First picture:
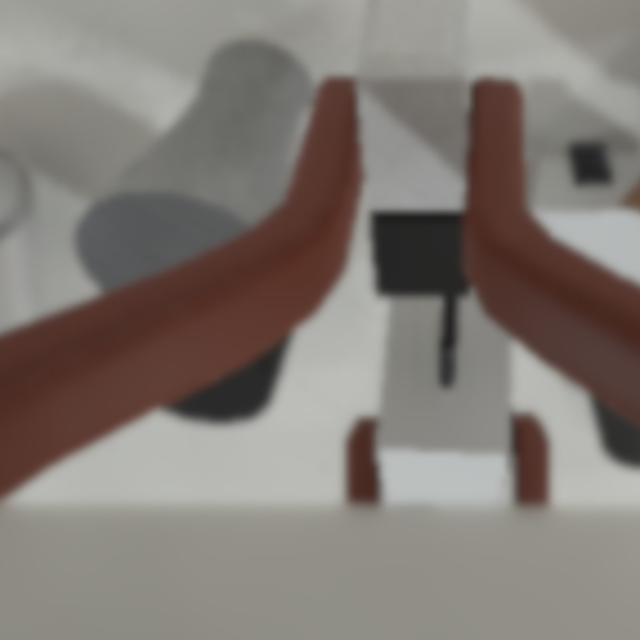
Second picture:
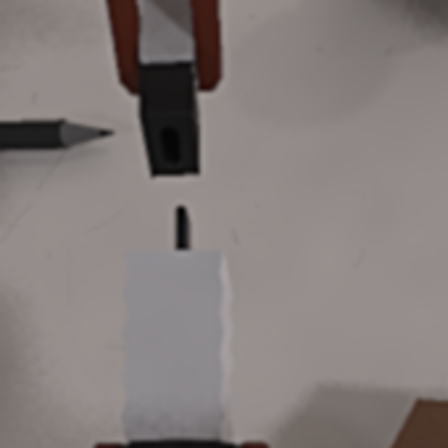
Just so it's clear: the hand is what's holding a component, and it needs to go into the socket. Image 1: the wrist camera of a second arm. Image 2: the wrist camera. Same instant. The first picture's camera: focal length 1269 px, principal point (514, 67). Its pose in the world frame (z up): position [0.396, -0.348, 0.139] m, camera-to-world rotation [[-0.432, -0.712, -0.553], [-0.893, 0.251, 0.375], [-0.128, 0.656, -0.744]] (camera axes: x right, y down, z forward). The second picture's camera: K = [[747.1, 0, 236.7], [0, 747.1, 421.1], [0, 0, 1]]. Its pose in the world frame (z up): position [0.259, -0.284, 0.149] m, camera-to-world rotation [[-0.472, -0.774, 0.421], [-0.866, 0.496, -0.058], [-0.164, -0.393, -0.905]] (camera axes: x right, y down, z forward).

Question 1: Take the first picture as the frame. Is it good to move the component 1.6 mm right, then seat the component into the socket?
Not yet. That move goes the wrong way. Tilt the component's tail end 15.8° to the near side, pivoting on its tip. Shift the component 1.6 mm left. Then slide it straight in.
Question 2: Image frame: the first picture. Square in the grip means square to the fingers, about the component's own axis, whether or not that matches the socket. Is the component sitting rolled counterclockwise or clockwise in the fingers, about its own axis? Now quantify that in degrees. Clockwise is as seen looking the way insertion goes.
Counterclockwise, 4.1°
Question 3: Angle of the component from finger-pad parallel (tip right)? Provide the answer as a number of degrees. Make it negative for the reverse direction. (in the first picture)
0.0
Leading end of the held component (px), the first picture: (449, 322)
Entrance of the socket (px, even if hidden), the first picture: (426, 242)
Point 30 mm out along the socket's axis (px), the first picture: (435, 449)
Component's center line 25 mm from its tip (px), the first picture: (447, 413)
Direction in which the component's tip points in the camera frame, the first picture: [0.05, -0.54, -0.84]
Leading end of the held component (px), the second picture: (183, 214)
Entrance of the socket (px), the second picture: (170, 147)
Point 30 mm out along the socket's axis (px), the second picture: (169, 343)
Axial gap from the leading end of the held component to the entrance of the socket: 10.9 mm
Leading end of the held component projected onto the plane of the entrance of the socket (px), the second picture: (183, 149)
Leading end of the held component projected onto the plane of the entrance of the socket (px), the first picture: (446, 238)
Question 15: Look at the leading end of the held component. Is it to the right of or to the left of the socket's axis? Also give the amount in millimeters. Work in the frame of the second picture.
Right, 1.6 mm
